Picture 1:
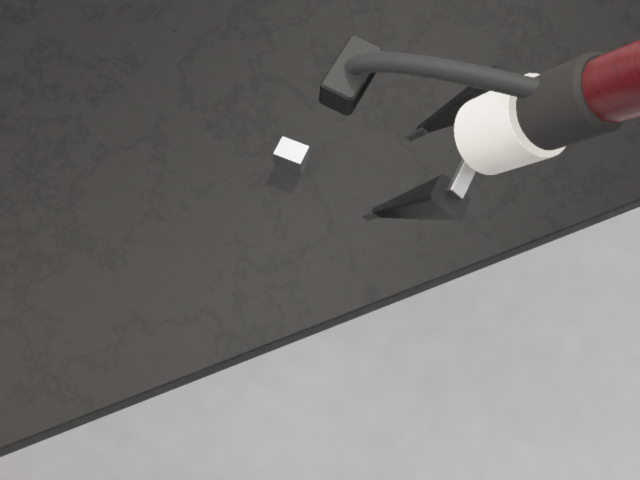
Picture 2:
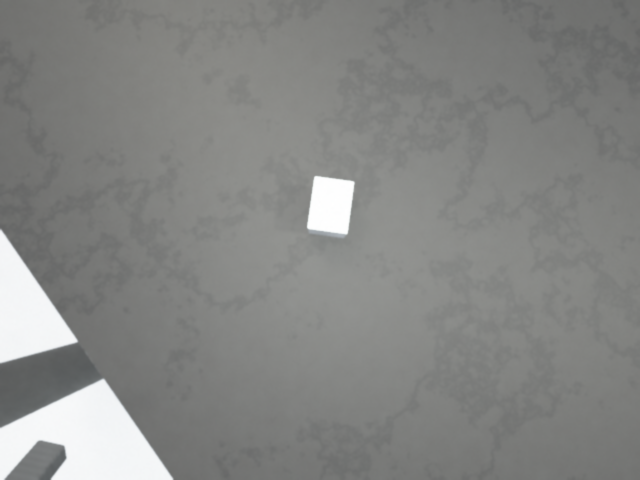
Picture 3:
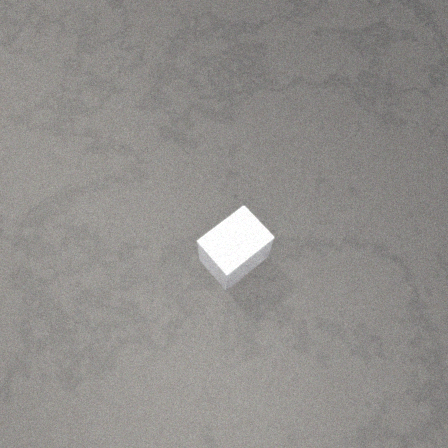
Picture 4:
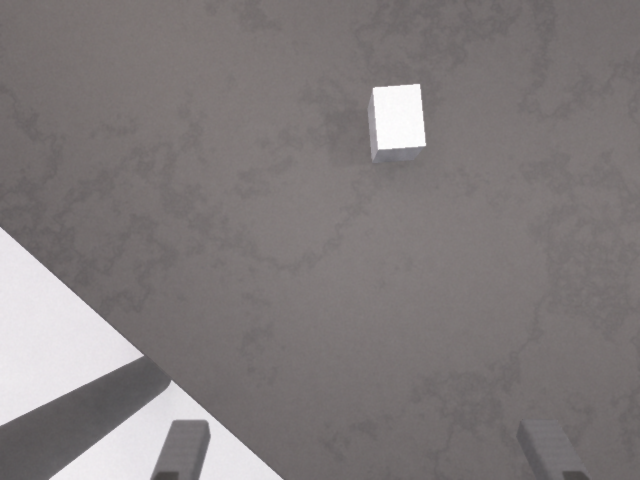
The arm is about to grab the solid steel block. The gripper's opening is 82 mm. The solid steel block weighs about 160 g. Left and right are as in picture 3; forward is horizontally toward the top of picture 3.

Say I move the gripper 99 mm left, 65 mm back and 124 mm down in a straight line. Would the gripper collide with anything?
Yes
